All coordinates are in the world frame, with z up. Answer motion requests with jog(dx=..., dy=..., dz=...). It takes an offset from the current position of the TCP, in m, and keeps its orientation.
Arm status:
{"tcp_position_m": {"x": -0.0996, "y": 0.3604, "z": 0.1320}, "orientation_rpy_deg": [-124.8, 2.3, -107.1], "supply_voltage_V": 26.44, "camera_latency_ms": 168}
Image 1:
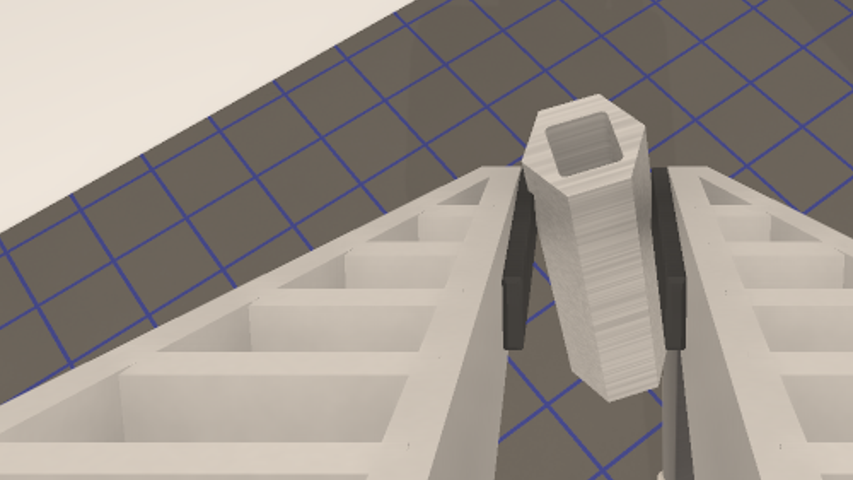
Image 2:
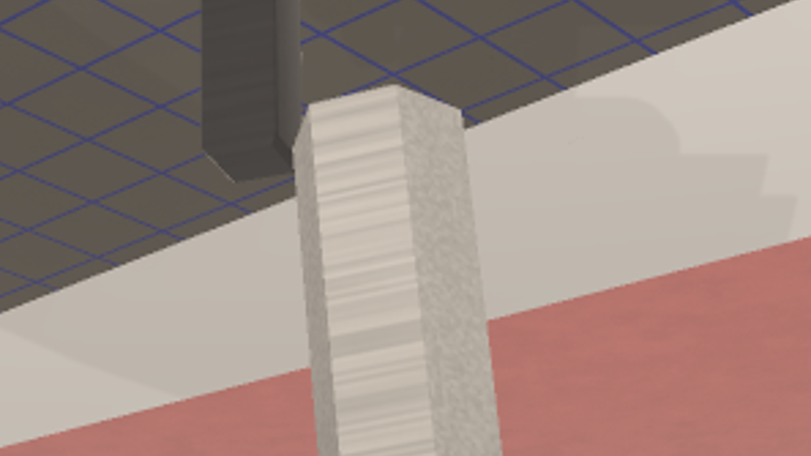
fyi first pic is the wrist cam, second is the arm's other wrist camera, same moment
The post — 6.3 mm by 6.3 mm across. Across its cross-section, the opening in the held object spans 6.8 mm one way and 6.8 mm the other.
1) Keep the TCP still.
jog(dx=0.0000, dy=0.0000, dz=0.0000)
